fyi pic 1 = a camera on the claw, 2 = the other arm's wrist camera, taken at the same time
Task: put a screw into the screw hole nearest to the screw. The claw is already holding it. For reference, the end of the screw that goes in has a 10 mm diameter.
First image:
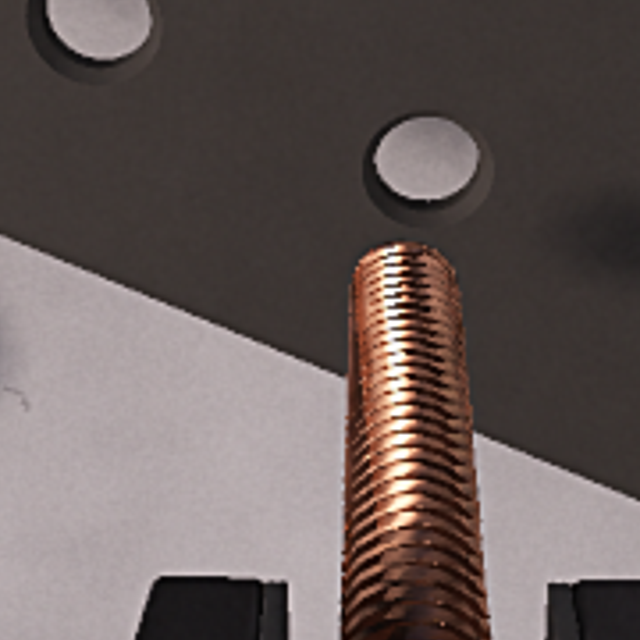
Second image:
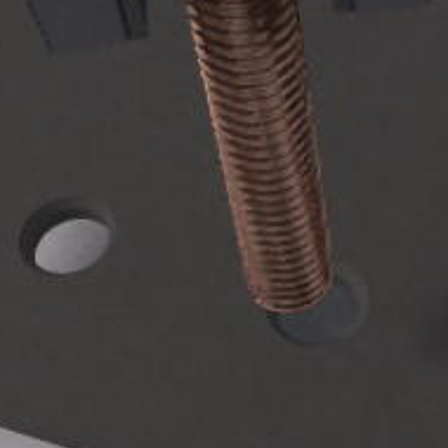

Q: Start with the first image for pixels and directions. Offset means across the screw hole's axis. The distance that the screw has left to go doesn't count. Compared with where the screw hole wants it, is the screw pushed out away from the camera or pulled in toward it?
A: Pushed out
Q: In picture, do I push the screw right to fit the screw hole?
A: Yes
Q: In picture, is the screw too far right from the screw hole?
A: No
